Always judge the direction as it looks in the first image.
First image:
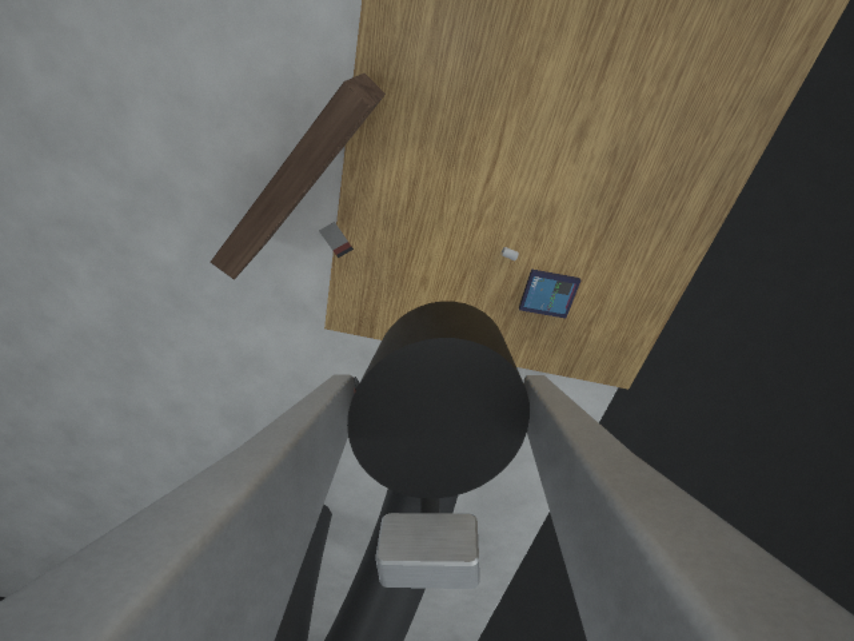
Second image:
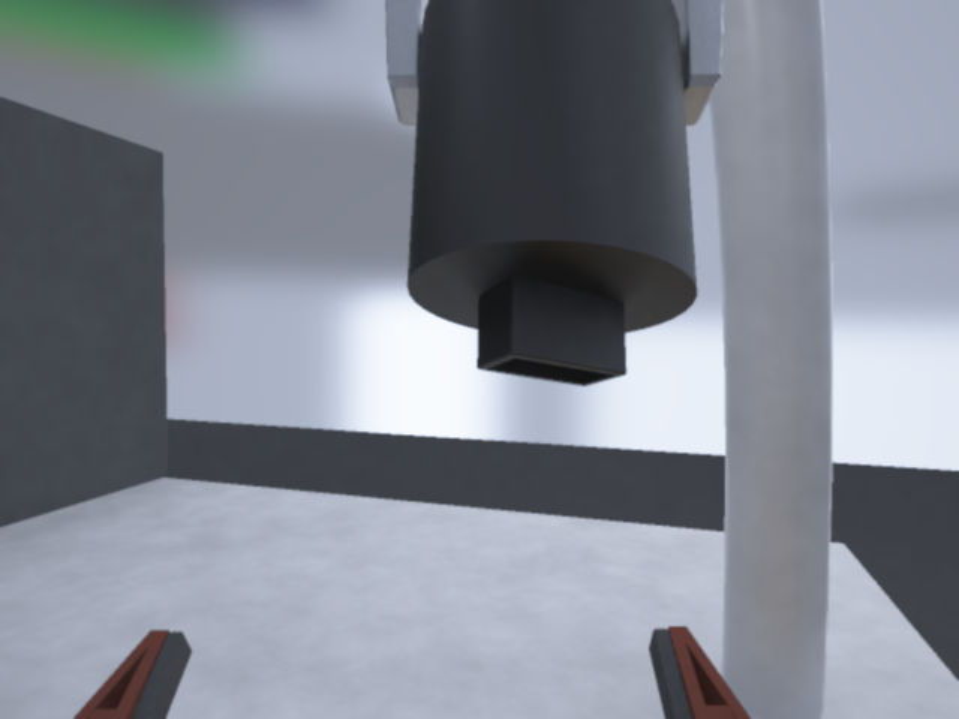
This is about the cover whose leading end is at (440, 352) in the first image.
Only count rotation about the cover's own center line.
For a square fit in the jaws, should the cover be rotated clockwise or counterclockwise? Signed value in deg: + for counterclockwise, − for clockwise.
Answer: -31
